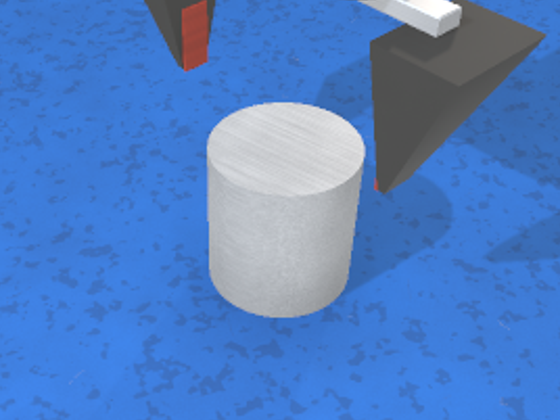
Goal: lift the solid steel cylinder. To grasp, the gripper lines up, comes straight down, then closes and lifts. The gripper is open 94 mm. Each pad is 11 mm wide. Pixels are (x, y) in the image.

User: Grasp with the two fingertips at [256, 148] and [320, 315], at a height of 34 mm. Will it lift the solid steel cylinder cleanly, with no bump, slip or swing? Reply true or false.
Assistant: true
